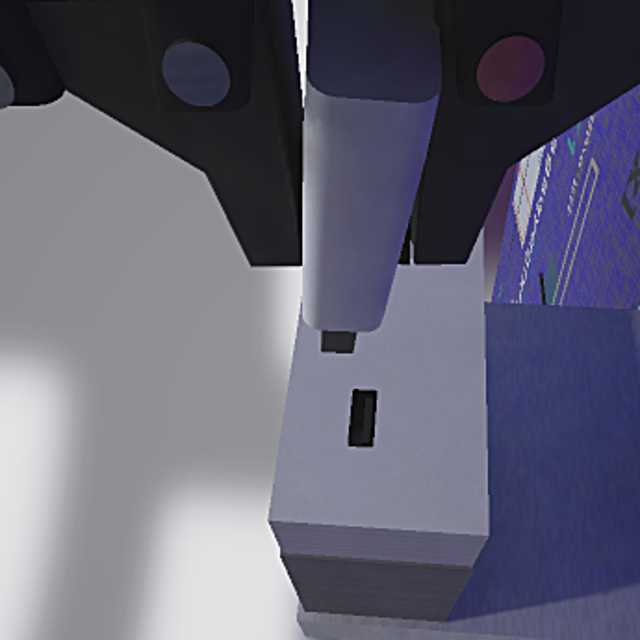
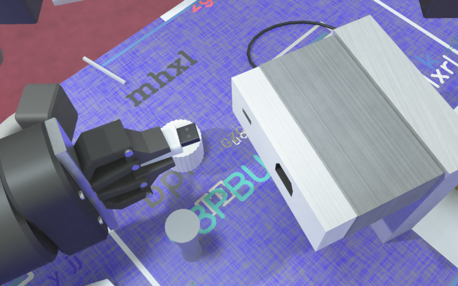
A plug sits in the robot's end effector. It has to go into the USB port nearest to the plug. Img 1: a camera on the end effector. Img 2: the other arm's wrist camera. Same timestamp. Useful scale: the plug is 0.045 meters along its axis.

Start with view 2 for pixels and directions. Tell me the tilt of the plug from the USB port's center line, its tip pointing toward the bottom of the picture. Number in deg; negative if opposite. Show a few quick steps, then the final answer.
Tip at (197, 131)
10 mm back along its center line: (182, 136)
If it were straight, that would be at (182, 138)
The difference has a component of 1.3 px toward the top of the picture
At about 1.63 px/mm, that's 1.3 / 1.63 = 0.8 mm
Its tail end leans asin(0.8 / 10) = 5° that way, so its tip points toward the bottom of the picture
=> 5

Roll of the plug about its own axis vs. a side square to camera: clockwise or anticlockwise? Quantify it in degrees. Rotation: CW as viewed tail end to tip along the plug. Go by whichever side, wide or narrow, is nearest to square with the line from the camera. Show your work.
Across its tip, its midline runs from (195, 124) to (199, 139)
Square to the camera, that would run from (194, 122) to (200, 140)
So it's rolled about 35° anticlockwise
=> 35° anticlockwise

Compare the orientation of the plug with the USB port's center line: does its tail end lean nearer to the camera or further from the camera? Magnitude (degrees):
10° further

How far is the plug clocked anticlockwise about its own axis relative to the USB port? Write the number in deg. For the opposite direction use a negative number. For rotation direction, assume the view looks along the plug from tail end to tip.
5

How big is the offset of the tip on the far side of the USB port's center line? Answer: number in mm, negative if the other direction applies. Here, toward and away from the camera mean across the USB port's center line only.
-1.7
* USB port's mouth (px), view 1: (362, 417)
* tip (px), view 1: (337, 314)
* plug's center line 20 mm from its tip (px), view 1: (348, 224)
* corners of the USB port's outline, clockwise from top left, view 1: (352, 388), (377, 390), (373, 448), (347, 446)
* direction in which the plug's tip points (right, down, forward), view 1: [-0.09, 0.31, 0.95]
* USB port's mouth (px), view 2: (246, 116)
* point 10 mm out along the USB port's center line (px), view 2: (232, 122)
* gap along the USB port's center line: 33.0 mm
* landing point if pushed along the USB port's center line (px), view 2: (245, 111)
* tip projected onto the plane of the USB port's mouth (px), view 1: (345, 425)

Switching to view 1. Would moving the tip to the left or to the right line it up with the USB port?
right

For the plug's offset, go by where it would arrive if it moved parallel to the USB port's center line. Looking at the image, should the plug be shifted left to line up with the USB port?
No
